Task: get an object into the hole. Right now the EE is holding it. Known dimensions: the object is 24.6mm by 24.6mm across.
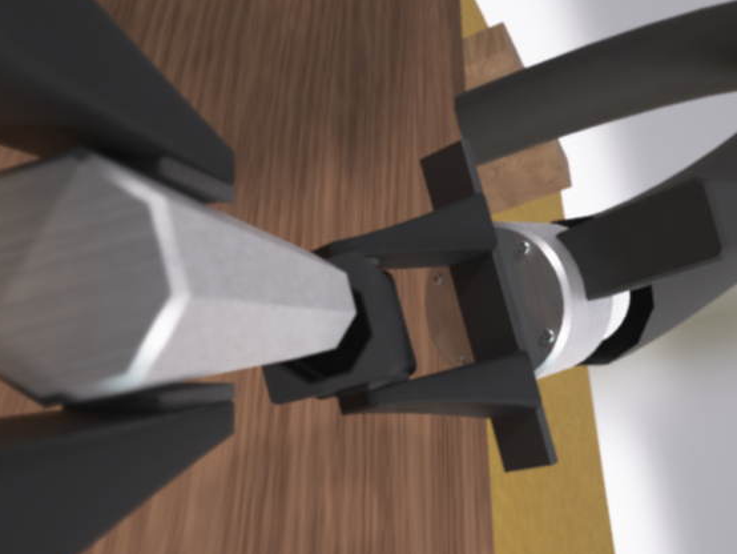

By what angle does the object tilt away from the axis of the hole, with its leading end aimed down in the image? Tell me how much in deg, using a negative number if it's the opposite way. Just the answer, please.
-3
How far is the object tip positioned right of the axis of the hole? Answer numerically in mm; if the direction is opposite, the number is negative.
-1.3
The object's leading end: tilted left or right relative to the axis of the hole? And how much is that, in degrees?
1 degree left
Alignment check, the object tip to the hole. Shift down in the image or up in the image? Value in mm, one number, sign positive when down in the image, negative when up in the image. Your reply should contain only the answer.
5.4
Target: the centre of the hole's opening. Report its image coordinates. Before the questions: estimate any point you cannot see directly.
(316, 328)
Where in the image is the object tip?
(305, 305)
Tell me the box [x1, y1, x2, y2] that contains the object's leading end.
[260, 259, 350, 351]
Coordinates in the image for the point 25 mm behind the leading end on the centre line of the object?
(280, 302)
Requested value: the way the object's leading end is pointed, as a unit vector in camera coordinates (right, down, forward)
[0.07, -0.01, 1.00]
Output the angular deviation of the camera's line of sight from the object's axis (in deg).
12
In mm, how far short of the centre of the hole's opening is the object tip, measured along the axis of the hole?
Hard to tell when looking along the axis: probably 0 to 13 mm. A side view would settle it.
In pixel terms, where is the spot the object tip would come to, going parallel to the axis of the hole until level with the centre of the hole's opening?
(312, 307)
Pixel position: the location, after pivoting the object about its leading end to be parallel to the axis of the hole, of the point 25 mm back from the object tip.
(278, 297)
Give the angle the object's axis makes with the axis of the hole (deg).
3
